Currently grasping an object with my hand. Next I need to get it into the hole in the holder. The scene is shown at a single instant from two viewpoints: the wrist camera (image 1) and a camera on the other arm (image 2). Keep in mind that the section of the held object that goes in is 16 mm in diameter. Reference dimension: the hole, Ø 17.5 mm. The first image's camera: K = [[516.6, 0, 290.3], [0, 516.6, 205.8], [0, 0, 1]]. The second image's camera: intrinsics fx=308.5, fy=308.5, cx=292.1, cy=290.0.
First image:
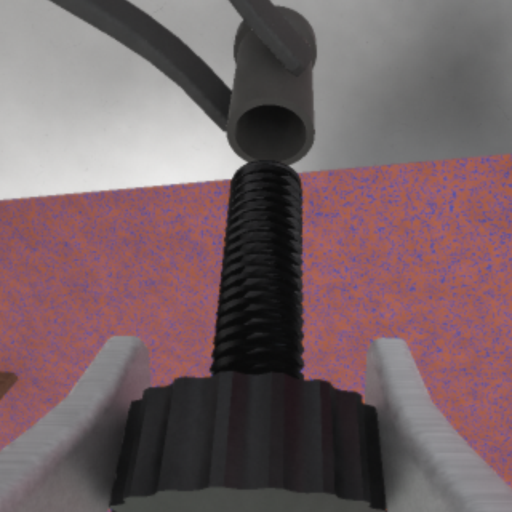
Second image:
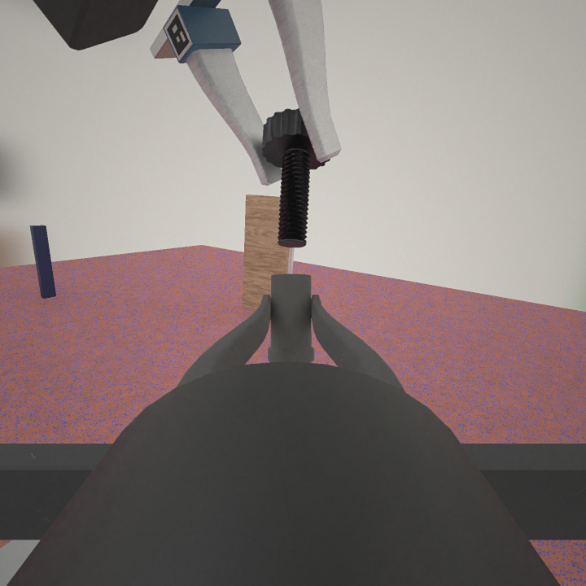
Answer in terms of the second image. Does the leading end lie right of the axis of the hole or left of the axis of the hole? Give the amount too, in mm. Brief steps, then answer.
Leading end at (291, 244), hole at (291, 276)
Gap along the axis ≈ 16.8 mm
Pushed straight in, it lands at (291, 276)
Its miss has a component of 0.8 px right
Scale that way ≈ 1.89 px/mm
Offset = 0.8 / 1.89 = 0.4 mm
Answer: 0.4 mm right

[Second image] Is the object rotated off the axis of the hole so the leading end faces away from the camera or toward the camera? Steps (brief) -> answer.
Leading end at (291, 244)
50 mm back along its center line: (296, 155)
If it were straight, that would be at (291, 153)
The difference has a component of 2.3 px away from the camera
At about 0.9 px/mm, that's 2.3 / 0.9 = 2.6 mm
Its back end leans asin(2.6 / 50) = 3° that way, so its leading end points toward the camera
Answer: Toward

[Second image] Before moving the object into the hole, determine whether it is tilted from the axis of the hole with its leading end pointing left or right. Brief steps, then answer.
Leading end at (291, 244)
50 mm back along its center line: (296, 155)
If it were straight, that would be at (291, 153)
The difference has a component of 4.8 px right
At about 1.83 px/mm, that's 4.8 / 1.83 = 2.6 mm
Its back end leans asin(2.6 / 50) = 3° that way, so its leading end points left
Answer: Left

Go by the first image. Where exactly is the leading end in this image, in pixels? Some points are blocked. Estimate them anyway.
(266, 183)

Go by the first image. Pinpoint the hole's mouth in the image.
(270, 134)

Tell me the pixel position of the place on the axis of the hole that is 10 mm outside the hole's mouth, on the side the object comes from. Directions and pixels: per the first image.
(269, 161)

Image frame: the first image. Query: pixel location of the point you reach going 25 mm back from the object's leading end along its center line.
(261, 280)

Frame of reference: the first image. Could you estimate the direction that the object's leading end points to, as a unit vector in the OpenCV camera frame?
[0.01, -0.76, 0.64]

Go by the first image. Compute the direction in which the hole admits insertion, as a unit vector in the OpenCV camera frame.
[0.01, -0.72, 0.70]

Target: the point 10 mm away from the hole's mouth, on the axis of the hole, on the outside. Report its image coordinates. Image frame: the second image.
(291, 257)

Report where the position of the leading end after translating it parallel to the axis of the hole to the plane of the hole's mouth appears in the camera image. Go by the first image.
(269, 136)

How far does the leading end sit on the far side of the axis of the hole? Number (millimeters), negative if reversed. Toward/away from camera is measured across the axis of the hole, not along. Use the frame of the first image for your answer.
0.4
